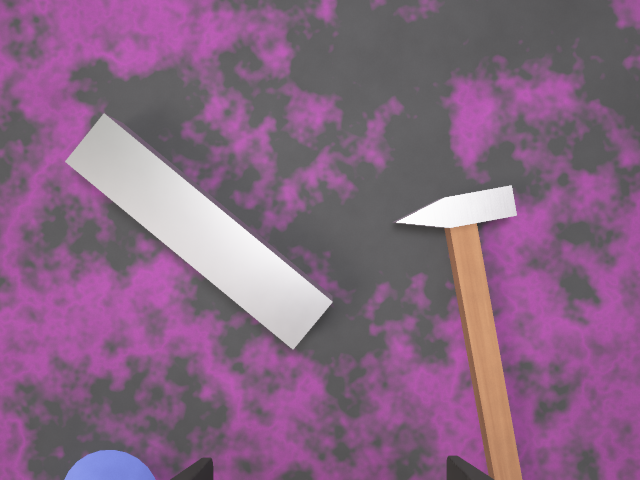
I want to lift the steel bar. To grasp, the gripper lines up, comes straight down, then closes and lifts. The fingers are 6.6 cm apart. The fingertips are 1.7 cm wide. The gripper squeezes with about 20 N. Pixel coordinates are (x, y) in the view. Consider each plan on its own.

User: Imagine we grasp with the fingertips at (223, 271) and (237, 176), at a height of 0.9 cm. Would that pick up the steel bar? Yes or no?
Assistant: No

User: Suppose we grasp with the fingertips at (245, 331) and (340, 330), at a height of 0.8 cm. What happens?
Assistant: It slips out of the fingers as they lift.
